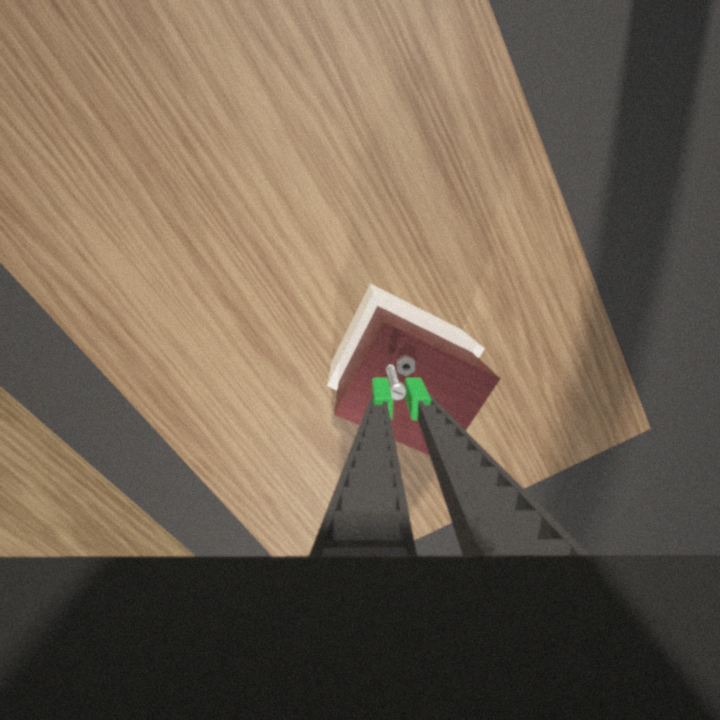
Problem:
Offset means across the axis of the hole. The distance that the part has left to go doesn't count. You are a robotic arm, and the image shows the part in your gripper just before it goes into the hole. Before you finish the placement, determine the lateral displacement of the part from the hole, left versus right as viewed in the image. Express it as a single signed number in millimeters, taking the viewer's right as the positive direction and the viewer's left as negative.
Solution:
-7.8 mm

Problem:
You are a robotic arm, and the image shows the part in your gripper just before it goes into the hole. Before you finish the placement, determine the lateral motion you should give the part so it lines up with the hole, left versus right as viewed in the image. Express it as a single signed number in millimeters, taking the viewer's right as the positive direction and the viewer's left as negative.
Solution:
+7.8 mm

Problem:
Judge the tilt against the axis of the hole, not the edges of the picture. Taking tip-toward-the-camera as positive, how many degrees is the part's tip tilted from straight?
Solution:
6 degrees
